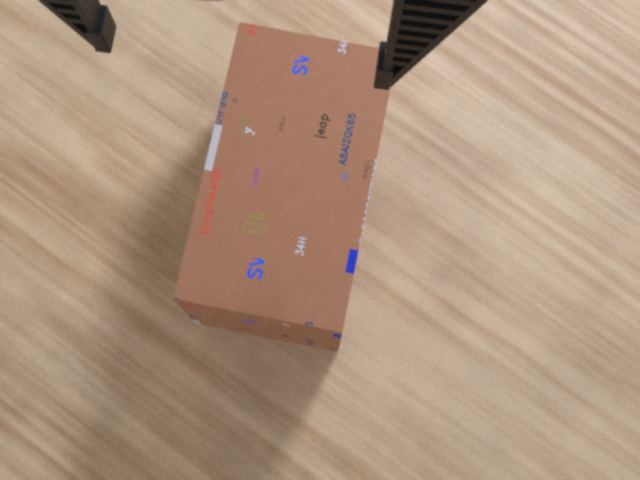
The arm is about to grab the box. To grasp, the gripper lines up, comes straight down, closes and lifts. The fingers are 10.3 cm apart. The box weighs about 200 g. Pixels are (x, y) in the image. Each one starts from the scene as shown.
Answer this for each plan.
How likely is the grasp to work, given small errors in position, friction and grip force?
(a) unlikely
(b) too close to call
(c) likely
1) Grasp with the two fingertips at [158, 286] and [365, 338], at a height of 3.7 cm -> c
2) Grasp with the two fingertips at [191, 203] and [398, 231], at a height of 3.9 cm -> c
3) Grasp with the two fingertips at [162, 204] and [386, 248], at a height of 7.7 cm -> b
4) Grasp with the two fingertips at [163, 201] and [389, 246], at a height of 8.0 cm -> a
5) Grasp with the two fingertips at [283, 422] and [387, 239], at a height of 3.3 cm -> a
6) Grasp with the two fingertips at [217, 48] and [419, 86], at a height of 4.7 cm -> c
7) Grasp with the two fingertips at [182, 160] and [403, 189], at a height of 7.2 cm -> c
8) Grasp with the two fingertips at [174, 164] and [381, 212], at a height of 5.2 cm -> c
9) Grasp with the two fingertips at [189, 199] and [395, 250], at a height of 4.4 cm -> c
